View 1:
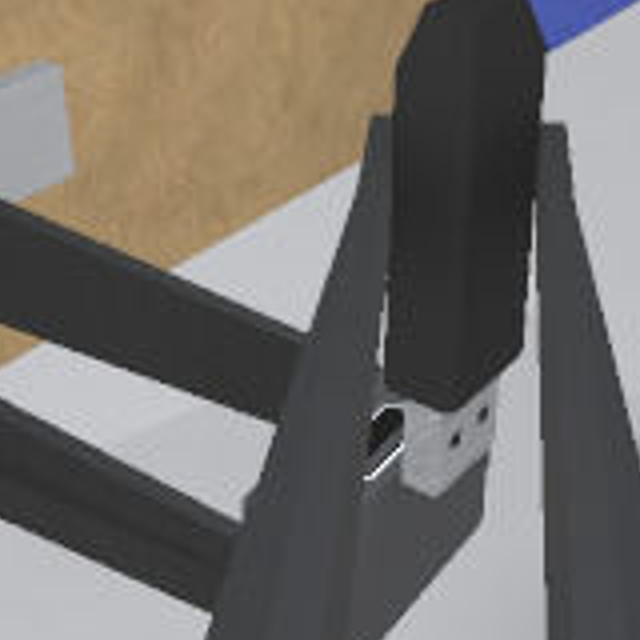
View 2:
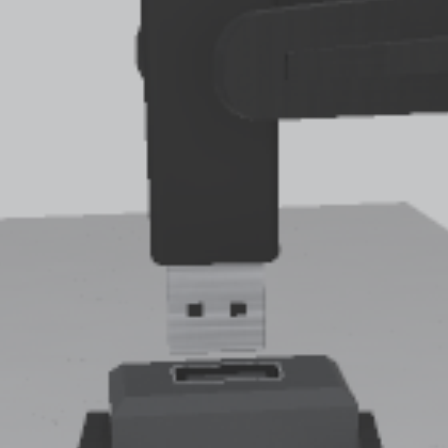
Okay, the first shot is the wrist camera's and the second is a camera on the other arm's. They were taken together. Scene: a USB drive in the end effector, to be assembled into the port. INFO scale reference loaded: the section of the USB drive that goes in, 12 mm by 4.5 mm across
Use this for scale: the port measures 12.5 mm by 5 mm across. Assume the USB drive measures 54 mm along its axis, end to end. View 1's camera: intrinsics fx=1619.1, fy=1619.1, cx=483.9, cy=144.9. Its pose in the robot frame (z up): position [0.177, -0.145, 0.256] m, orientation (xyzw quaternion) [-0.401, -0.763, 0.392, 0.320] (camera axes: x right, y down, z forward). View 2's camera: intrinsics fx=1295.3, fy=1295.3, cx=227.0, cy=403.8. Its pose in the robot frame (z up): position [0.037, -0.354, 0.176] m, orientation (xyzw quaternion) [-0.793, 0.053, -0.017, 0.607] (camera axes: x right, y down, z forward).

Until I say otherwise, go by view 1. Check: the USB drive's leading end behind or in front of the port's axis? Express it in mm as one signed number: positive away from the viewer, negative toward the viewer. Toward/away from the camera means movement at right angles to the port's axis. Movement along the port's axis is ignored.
-3.8

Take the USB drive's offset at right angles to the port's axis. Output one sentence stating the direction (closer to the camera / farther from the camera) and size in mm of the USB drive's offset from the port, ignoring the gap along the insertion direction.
The USB drive is 3.8 mm closer to the camera.

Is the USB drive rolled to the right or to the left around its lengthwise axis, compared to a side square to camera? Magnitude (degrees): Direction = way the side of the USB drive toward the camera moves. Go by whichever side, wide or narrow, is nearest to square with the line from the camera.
Left, 31°

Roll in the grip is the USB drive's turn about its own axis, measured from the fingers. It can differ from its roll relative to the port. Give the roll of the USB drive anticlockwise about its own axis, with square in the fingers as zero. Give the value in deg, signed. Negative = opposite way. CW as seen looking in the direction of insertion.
-31

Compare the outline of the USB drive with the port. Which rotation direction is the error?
Clockwise

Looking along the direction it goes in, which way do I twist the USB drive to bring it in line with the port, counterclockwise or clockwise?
Twist it 3° counterclockwise.
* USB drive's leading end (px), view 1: [448, 463]
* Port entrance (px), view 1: [379, 440]
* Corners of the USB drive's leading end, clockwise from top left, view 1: [400, 483], [461, 428], [495, 443], [435, 499]
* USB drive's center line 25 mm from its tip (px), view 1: [460, 263]
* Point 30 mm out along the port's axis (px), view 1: [386, 201]
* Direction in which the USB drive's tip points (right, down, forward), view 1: [-0.06, 0.89, 0.44]
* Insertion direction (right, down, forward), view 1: [-0.05, 0.89, 0.45]
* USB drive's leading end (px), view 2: [216, 346]
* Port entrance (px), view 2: [227, 372]
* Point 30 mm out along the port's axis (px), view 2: [224, 120]
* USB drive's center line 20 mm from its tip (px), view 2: [213, 190]
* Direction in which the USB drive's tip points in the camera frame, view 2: [0.02, 0.92, 0.38]
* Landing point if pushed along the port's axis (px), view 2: [216, 348]
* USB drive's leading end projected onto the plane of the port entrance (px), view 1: [448, 464]
